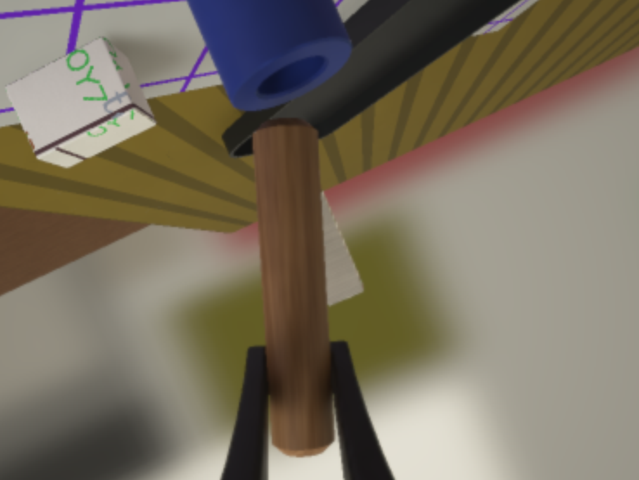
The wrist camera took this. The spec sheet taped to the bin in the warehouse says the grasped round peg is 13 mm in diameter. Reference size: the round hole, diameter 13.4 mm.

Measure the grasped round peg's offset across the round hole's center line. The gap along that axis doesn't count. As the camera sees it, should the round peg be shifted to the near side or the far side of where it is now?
the near side
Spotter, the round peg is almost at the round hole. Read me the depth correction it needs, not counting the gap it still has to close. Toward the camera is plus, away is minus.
+7.3 mm
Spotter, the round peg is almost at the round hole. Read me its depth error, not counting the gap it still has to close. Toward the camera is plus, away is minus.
-7.3 mm
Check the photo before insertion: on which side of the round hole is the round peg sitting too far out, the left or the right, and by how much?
The left, 4.8 mm
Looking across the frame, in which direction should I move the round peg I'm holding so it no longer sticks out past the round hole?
To the right.
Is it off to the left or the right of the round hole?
left
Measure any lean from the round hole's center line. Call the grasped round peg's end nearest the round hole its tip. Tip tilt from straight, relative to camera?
3° away from the camera.
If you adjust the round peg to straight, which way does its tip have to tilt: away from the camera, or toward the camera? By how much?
Toward the camera, 3 degrees
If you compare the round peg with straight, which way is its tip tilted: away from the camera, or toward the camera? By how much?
Away from the camera, 3 degrees
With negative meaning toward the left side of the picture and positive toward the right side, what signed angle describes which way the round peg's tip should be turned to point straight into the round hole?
-20°
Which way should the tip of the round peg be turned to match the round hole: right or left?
Left
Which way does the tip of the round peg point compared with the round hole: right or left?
Right
